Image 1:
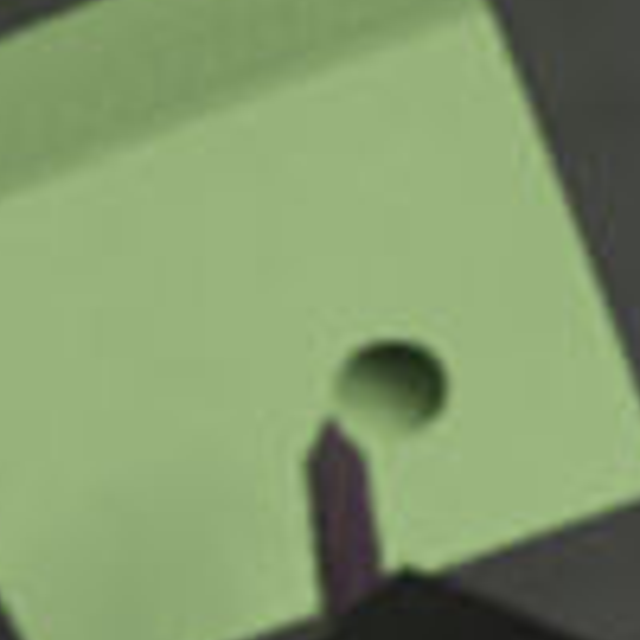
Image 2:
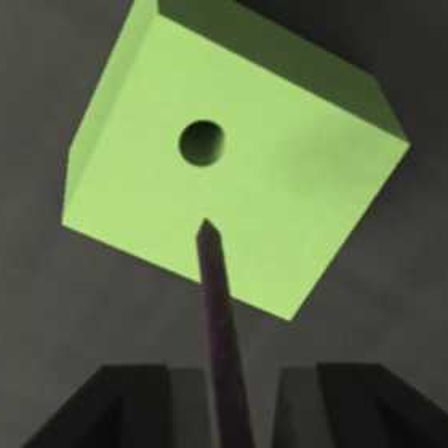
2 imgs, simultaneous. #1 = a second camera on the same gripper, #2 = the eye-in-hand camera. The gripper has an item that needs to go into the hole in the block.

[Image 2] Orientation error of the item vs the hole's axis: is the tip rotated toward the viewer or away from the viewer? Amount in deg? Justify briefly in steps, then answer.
If it were straight, the item would be seen about 28° from end-on
It's seen about 29° from end-on
Its rear end leans 29 - 28 = 1° away from the viewer, so its tip points toward the viewer
Answer: toward, 1°

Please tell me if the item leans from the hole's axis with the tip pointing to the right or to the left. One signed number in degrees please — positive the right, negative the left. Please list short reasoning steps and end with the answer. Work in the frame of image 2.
Tip at (205, 219)
30 mm back along its center line: (235, 433)
If it were straight, that would be at (233, 428)
The difference has a component of 2.0 px to the right
At about 14.67 px/mm, that's 2.0 / 14.67 = 0.1 mm
Its rear end leans asin(0.1 / 30) = 0° that way
Answer: 0

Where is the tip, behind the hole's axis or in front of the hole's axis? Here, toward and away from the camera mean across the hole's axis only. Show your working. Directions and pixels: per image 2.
Image 2: tip at (205, 219), hole at (202, 143)
Image 1: tip at (329, 418), hole at (391, 389)
Let g be the gap along the axis, d the offset away from image 2's camera, and s the offset to the right in image 2
s ≈ -0.7 mm
In image 2 it looks 6.5 mm out along the axis: 0.4 g + 0.92 d + 0.01 s = 6.5
In image 1 it looks 0.5 mm out along the axis: 0.49 g - 0.61 d + 0.62 s = 0.5
Solving: g = 6.9 mm, d = 4.1 mm
Answer: behind
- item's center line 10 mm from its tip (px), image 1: (349, 566)
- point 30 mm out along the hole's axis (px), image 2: (227, 320)
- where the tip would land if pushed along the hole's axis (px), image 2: (201, 184)
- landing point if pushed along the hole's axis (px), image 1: (313, 329)

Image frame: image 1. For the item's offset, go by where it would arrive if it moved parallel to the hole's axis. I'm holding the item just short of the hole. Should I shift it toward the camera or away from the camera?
I should shift it away from the camera.

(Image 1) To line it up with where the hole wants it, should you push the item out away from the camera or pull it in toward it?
Push out
